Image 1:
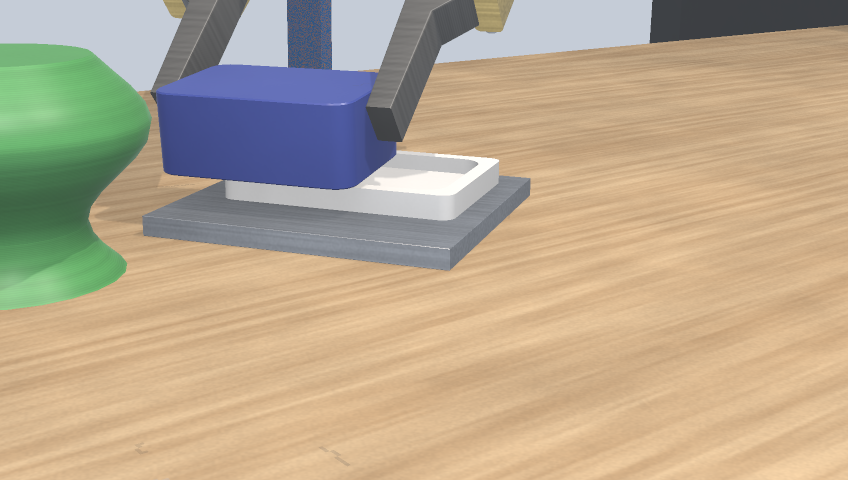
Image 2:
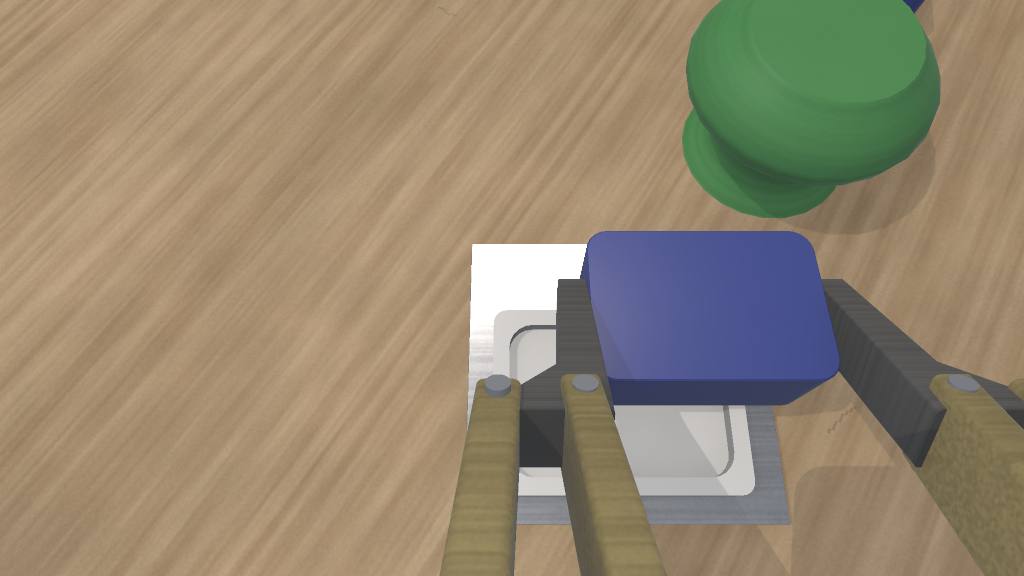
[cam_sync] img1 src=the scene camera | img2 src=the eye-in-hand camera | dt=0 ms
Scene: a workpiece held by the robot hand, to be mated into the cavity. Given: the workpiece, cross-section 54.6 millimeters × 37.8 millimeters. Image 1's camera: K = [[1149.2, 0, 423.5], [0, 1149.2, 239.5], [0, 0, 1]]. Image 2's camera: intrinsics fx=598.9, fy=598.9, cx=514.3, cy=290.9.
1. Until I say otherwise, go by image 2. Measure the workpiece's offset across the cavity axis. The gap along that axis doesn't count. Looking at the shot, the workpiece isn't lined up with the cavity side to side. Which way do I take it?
Left
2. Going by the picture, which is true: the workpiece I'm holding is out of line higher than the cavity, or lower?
higher
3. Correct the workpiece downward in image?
Yes
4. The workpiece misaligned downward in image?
No
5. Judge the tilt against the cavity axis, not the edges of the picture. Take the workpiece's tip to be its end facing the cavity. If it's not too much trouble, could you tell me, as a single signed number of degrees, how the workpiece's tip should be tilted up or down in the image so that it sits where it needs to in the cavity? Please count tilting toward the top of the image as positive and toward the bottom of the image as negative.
+4.3°
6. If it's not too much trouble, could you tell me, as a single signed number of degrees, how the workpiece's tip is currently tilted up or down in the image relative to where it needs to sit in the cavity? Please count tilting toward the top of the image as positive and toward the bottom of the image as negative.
-4.3°
